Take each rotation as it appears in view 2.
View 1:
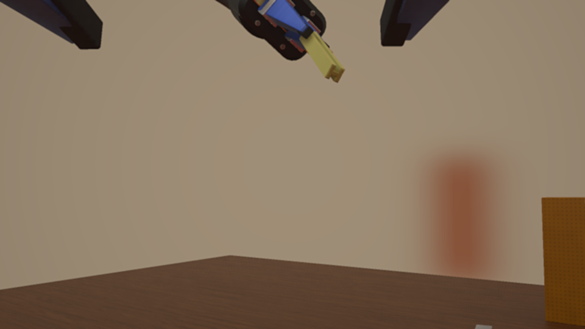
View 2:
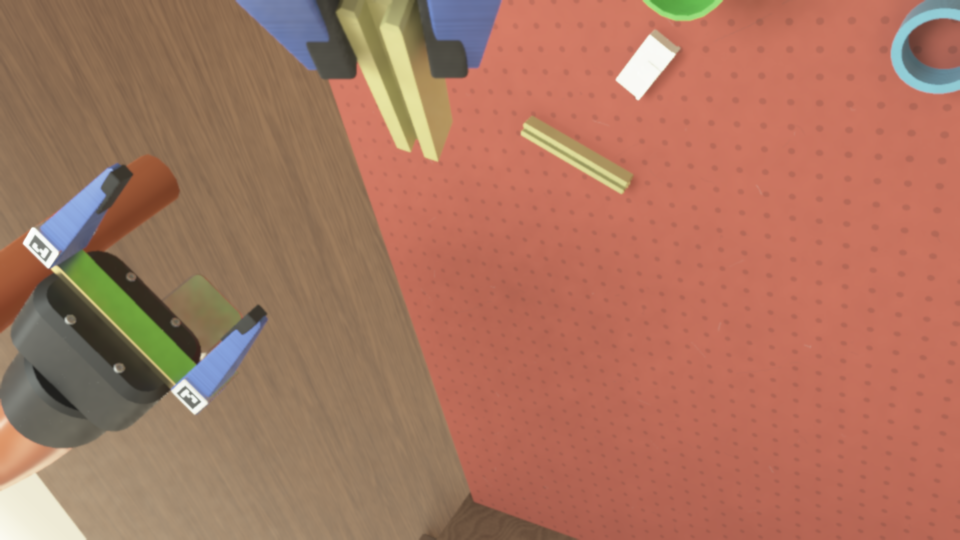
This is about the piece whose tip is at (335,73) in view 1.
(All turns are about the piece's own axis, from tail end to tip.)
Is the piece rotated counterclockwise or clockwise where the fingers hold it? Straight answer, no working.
Clockwise
